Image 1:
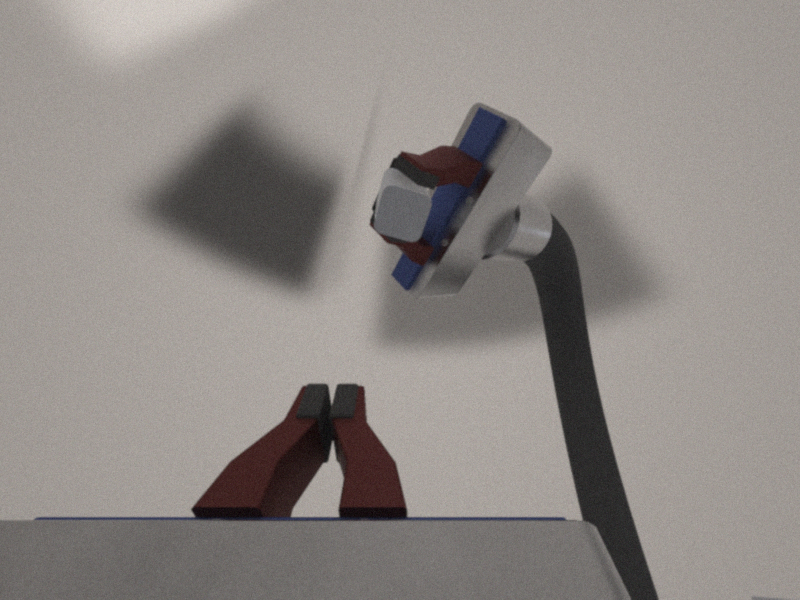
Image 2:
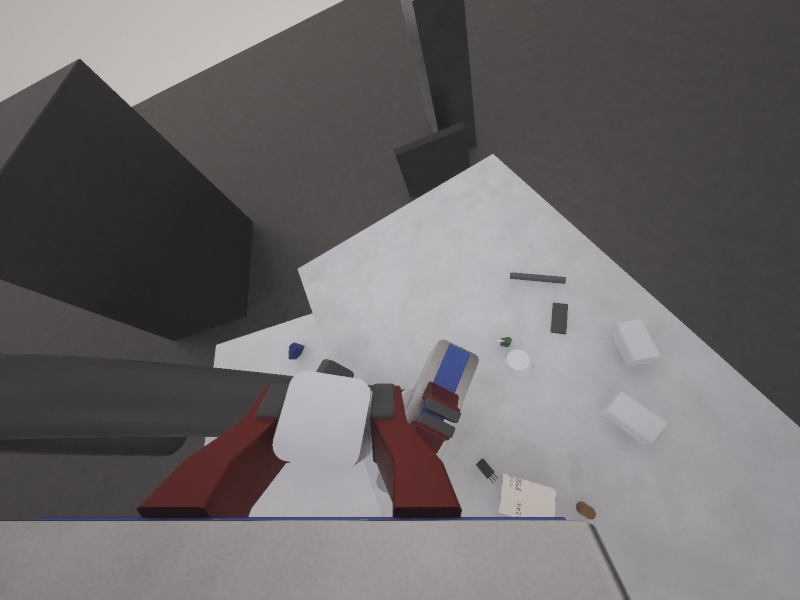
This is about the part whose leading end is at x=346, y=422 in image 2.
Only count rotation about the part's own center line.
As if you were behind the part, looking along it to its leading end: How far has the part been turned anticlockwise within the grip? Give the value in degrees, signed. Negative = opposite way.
-9
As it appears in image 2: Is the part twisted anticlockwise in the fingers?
No
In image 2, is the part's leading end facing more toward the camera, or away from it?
Away
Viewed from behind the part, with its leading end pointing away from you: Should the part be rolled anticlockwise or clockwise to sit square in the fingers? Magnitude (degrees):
Anticlockwise, 9°
